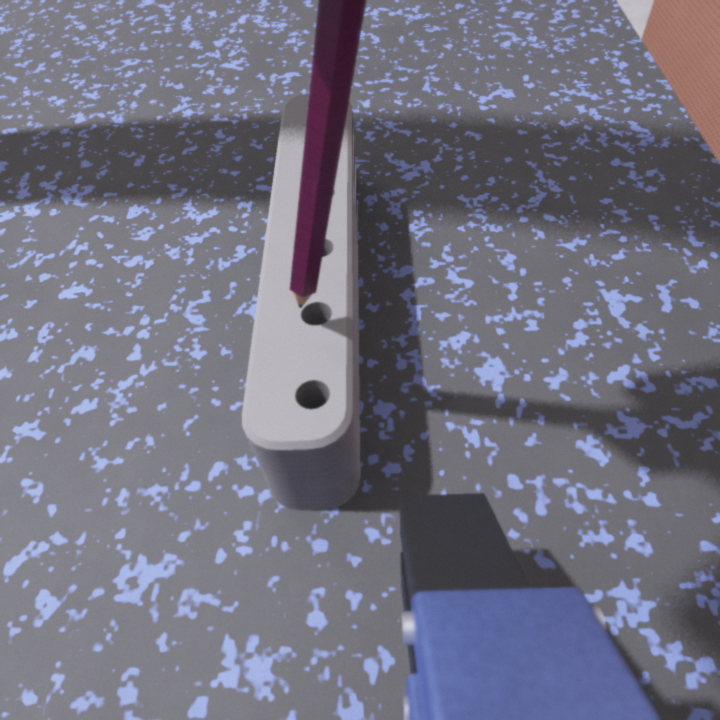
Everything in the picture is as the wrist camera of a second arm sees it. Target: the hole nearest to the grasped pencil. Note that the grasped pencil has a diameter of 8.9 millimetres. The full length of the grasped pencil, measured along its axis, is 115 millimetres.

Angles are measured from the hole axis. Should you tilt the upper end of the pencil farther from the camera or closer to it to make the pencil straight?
farther
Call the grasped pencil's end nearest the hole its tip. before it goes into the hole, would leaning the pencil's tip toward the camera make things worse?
no
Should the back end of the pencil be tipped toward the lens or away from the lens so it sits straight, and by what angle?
Away from the lens, 10°
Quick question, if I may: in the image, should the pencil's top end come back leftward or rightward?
It should come back 11° leftward.
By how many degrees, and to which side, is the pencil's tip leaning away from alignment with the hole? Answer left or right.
11 degrees, left
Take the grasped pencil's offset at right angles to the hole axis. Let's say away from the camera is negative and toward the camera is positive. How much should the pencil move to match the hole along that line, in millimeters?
-3.3 mm
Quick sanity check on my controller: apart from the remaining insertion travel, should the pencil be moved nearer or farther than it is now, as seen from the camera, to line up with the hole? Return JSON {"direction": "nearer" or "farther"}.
{"direction": "farther"}
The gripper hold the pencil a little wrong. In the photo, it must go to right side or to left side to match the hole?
Right side
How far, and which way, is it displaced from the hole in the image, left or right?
4.5 mm left
